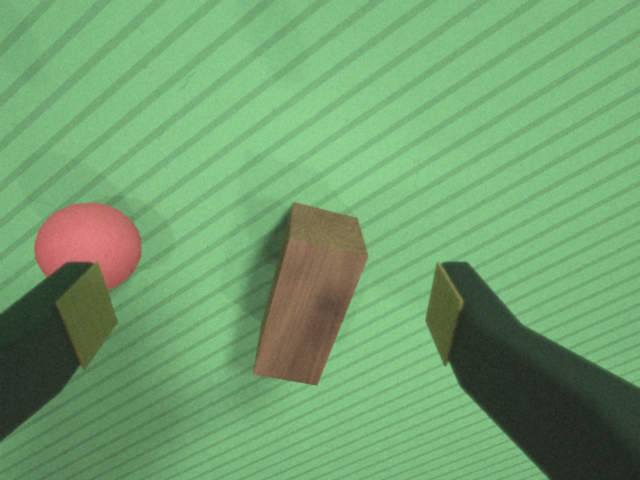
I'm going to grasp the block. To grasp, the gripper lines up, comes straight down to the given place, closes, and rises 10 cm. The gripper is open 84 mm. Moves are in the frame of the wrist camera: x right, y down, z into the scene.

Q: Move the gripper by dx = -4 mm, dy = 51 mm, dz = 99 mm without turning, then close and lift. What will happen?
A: It slips out as the fingers close.

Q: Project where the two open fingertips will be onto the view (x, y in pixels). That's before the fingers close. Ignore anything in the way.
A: [210, 361] and [367, 360]
